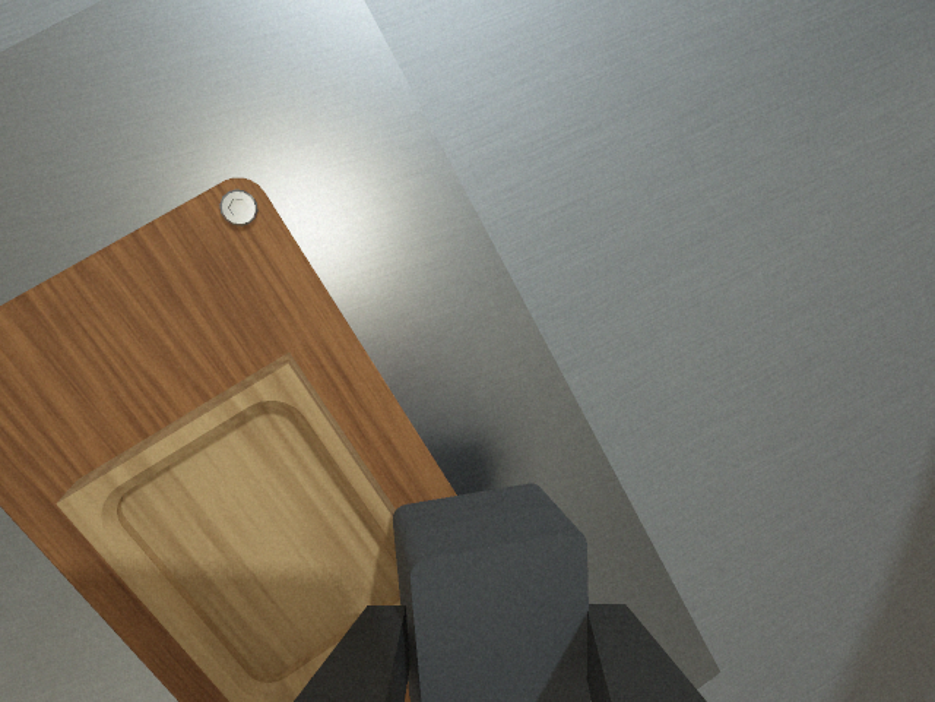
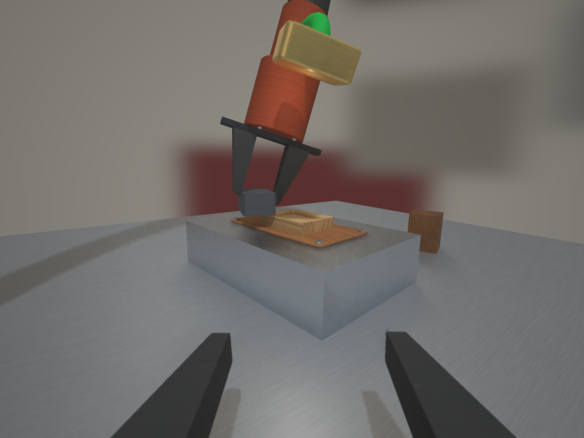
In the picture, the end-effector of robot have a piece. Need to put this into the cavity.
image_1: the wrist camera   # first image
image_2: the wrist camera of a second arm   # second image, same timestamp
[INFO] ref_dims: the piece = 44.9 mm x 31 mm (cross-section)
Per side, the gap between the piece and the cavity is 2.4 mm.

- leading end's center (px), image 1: [475, 594]
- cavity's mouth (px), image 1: [270, 556]
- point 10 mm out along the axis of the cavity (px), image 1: [268, 584]
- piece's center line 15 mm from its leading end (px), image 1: [496, 640]
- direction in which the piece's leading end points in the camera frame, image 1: [-0.25, -0.19, 0.95]
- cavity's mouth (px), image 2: [296, 215]
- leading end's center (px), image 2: [256, 211]
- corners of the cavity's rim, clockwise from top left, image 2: [267, 213], [292, 209], [326, 216], [301, 221]
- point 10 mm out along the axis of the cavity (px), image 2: [296, 205]
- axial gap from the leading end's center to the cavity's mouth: 2 mm
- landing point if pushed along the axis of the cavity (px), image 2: [256, 214]
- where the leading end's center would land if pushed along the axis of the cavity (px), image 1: [472, 588]
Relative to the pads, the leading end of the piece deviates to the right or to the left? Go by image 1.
left
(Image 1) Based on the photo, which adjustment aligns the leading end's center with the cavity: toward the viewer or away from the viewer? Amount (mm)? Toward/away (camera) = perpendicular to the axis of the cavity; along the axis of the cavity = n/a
toward, 19 mm
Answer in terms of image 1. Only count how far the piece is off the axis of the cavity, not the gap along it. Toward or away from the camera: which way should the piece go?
Toward the camera
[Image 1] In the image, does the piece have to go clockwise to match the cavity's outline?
No.
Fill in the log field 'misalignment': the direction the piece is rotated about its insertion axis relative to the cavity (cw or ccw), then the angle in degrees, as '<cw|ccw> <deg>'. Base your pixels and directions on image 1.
cw 25.9
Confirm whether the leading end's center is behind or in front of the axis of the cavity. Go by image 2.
behind
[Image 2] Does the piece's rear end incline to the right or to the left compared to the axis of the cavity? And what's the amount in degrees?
0.0°
